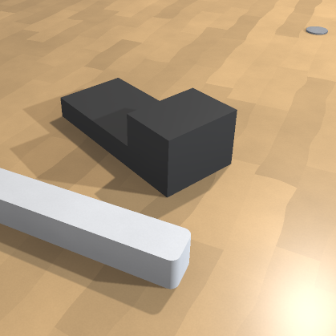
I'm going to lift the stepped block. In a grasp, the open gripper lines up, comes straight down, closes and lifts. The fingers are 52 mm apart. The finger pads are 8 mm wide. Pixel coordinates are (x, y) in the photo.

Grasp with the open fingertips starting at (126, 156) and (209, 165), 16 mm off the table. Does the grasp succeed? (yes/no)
no
